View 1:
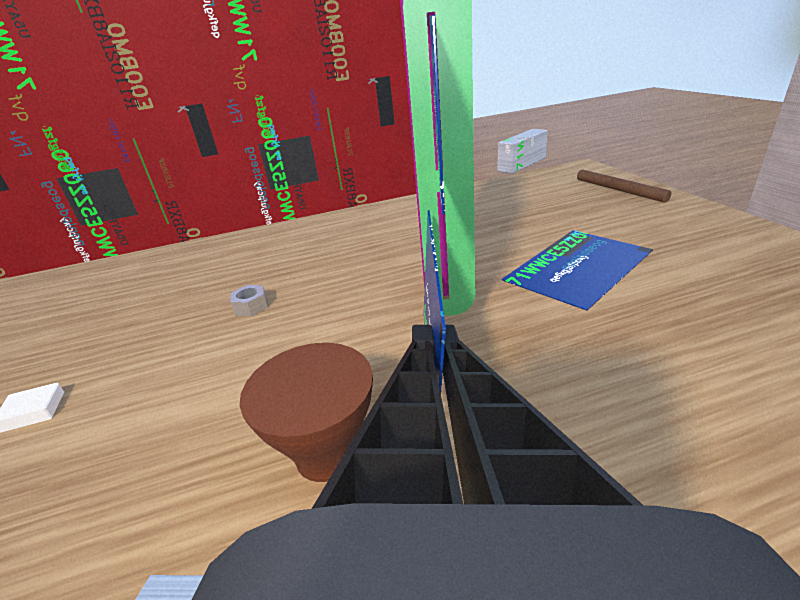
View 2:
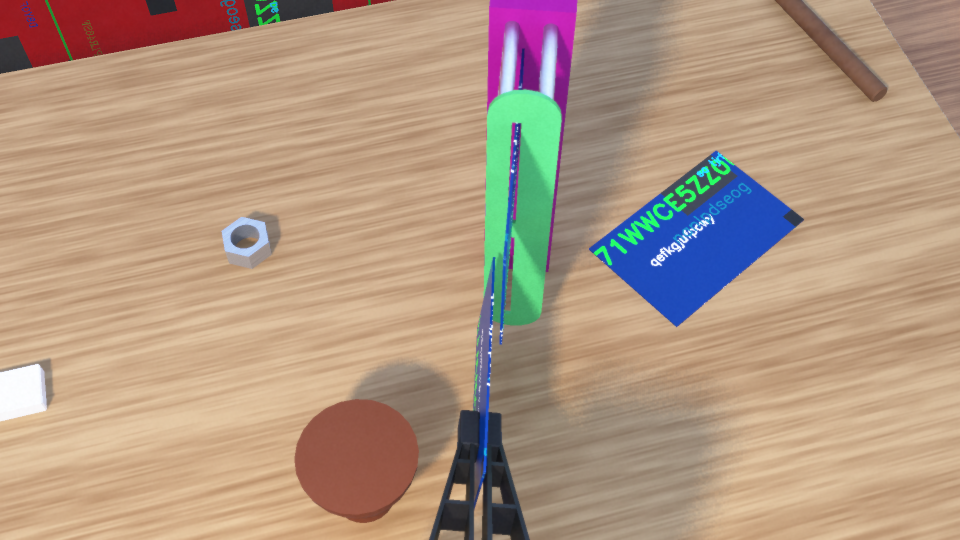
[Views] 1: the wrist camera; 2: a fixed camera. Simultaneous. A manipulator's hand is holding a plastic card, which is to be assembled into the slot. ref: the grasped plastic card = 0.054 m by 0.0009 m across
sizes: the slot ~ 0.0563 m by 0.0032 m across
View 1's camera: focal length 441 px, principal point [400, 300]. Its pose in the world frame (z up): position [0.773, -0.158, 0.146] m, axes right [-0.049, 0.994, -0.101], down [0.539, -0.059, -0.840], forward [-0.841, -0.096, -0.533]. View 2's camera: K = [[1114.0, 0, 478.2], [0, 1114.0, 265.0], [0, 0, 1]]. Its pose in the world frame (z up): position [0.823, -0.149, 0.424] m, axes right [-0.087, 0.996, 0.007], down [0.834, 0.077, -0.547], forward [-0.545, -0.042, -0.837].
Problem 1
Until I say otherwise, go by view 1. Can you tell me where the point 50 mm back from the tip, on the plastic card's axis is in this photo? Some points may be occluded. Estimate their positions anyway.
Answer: [432, 330]

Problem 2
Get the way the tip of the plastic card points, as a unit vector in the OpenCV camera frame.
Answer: [0.01, -0.54, 0.84]

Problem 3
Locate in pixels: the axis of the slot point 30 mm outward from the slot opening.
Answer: [446, 283]

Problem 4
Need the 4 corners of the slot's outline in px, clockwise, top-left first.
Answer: [436, 191], [444, 191], [449, 300], [443, 301]

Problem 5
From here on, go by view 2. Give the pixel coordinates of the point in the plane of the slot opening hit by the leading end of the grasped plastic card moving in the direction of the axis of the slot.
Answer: [486, 282]

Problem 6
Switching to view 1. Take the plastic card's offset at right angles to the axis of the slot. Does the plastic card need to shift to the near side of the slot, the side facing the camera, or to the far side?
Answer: near

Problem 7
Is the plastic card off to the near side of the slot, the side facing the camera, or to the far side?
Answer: far

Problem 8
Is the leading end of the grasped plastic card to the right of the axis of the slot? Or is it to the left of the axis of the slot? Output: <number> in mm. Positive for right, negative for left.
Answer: -8.3

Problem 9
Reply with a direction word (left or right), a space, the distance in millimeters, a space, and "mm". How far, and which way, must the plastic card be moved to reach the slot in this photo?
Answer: right 8.3 mm

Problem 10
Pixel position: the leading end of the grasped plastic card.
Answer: [426, 265]

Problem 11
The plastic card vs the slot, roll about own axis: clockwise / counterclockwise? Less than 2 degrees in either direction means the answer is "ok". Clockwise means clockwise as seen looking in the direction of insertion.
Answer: Clockwise

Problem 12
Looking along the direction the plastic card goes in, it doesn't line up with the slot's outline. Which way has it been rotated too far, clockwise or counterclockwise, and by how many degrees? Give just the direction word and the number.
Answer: clockwise 6

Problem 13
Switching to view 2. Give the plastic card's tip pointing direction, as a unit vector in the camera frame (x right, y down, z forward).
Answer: [0.04, -0.84, 0.54]

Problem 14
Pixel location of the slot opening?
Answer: [508, 277]

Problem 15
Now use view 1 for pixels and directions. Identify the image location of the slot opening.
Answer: [443, 250]

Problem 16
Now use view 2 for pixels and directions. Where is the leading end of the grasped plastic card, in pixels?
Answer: [485, 293]

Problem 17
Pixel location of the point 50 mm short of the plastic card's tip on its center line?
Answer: [480, 408]

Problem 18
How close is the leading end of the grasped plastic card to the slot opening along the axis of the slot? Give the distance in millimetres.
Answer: 5.4 mm

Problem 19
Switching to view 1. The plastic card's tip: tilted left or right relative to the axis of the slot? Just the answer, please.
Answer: Left

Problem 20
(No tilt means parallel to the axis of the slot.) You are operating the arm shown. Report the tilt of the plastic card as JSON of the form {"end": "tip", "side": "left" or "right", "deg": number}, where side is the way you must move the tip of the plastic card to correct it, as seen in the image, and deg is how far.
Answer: {"end": "tip", "side": "right", "deg": 2}

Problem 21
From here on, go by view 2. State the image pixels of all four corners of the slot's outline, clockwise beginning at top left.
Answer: [506, 236], [514, 237], [510, 314], [502, 313]

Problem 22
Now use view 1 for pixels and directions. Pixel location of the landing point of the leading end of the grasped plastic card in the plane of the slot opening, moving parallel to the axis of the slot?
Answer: [426, 260]

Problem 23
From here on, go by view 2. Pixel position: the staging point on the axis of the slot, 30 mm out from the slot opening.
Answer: [502, 344]

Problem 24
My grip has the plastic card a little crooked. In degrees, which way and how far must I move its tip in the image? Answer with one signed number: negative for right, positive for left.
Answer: -2°

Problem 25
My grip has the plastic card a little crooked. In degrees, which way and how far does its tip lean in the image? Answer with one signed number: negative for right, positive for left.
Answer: 2°
